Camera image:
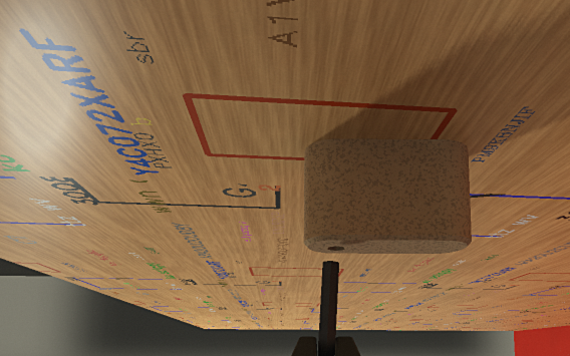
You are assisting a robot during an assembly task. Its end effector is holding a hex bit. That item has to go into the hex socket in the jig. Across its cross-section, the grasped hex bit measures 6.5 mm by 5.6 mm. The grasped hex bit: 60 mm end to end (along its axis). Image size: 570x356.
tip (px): (331, 262)
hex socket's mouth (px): (336, 248)
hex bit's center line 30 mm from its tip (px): (326, 351)

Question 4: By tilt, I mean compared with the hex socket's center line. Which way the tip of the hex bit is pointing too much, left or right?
It points too much to the right.

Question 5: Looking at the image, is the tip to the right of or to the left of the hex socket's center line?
left

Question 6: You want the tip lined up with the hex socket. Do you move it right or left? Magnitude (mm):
right, 1.9 mm
